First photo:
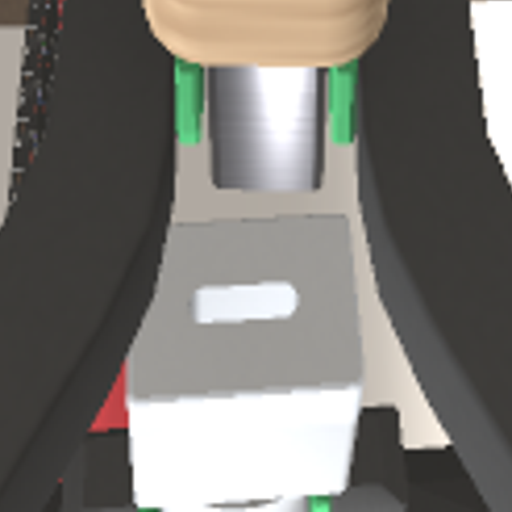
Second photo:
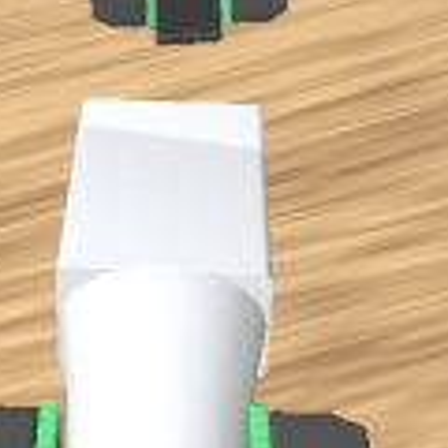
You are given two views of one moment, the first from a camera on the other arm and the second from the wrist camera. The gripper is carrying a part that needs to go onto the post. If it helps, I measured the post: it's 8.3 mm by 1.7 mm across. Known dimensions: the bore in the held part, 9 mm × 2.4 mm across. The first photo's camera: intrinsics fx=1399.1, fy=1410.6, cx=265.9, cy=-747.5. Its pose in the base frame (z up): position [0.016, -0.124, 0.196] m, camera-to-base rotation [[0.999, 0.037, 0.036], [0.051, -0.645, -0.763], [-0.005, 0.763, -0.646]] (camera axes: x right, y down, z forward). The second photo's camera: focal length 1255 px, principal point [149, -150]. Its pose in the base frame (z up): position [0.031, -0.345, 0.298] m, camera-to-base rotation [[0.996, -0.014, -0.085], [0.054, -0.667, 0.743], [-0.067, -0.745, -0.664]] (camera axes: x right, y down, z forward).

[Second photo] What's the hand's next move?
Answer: Roll the part 5° counterclockwise, as seen from its back end. Move the part 2.1 mm right. Then push it straight on.
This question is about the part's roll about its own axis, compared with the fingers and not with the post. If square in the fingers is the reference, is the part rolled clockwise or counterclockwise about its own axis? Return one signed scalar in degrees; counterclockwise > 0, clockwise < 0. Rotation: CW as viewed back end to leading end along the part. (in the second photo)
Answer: 0
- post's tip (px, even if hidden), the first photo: [267, 180]
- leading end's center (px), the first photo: [243, 302]
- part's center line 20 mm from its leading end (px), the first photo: [239, 396]
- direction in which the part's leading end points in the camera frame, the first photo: [0.03, -0.83, -0.56]
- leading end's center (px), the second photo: [171, 147]
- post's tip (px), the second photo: [188, 40]
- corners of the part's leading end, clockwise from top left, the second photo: [81, 96], [263, 103], [257, 195], [83, 188]
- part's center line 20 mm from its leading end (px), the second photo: [164, 288]
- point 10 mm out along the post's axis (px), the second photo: [189, 90]
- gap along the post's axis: 20.3 mm
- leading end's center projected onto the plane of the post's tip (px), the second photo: [171, 37]
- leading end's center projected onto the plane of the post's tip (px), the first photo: [239, 187]
